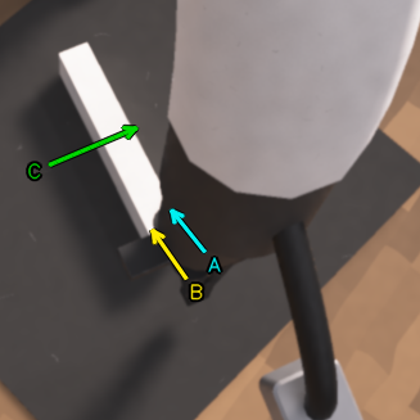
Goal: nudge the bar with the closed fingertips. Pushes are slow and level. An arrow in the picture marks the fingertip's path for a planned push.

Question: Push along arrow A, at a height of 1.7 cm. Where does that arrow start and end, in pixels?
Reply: From (204, 251) to (172, 211)

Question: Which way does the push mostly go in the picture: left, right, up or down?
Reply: up

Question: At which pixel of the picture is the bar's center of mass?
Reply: (119, 150)

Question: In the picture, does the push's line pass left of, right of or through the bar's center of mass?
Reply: Through it

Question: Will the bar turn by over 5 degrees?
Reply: No.
